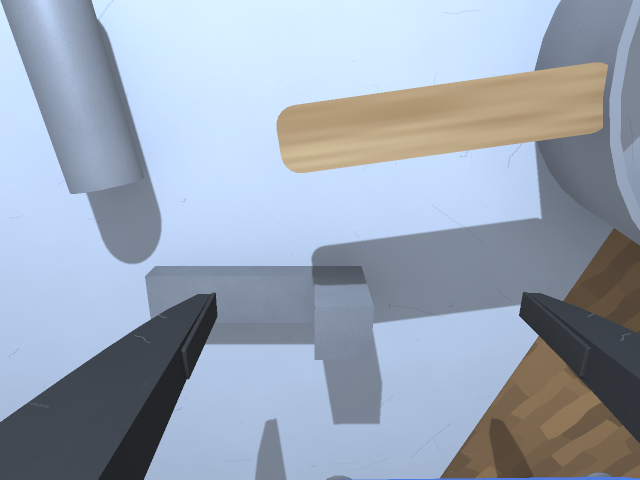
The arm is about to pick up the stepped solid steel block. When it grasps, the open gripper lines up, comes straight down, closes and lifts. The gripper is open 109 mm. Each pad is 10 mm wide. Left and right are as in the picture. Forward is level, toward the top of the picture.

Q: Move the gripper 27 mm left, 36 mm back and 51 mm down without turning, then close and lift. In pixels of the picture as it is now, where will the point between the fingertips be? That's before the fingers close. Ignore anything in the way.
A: (300, 323)

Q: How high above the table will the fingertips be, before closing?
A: 19 mm

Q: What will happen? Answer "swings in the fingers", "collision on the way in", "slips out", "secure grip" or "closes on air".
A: secure grip

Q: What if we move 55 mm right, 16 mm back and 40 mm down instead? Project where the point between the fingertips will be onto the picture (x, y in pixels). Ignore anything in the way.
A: (474, 295)

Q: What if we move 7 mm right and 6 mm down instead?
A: (385, 297)
